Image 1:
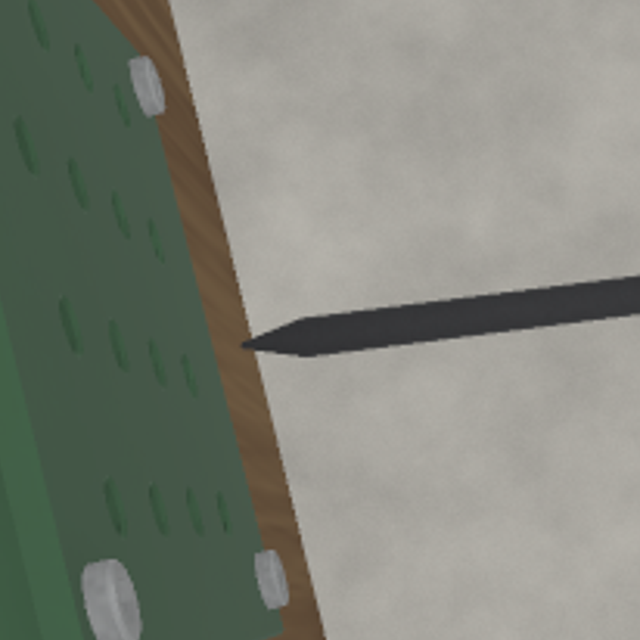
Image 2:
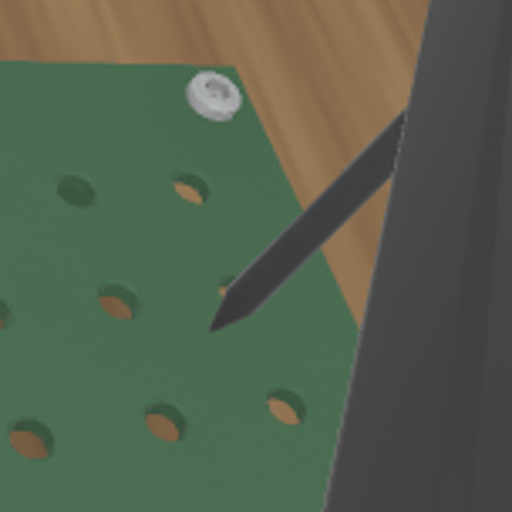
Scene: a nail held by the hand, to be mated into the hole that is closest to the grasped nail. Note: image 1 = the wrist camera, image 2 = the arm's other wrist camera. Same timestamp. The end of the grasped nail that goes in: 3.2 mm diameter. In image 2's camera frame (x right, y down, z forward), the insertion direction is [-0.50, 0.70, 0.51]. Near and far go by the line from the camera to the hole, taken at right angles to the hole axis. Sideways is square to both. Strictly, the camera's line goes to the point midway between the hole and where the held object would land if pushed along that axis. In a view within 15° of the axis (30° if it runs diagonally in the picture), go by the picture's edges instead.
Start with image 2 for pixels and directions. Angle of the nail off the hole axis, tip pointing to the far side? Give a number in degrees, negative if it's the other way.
-3
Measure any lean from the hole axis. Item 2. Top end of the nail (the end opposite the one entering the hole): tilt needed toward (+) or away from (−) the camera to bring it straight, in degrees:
3°
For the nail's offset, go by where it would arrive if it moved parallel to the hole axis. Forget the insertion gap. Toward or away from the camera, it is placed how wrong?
Too far away from the camera
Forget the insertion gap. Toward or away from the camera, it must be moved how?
Toward the camera
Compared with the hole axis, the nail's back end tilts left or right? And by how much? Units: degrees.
7° right
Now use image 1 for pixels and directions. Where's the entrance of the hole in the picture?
(118, 346)
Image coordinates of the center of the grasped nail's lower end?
(241, 345)
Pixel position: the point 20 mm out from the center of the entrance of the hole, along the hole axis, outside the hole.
(378, 283)
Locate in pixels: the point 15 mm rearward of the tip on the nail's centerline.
(431, 321)
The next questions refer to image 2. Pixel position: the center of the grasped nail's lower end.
(211, 330)
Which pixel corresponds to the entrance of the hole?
(168, 419)
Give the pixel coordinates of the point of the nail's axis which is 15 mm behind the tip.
(308, 232)
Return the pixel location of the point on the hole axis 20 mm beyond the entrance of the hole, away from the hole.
(267, 282)
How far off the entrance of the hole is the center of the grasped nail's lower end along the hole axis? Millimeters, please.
8 mm
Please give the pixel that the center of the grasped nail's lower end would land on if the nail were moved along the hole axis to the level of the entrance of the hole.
(172, 385)
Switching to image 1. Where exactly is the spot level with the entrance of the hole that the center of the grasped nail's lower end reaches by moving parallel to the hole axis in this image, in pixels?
(134, 371)
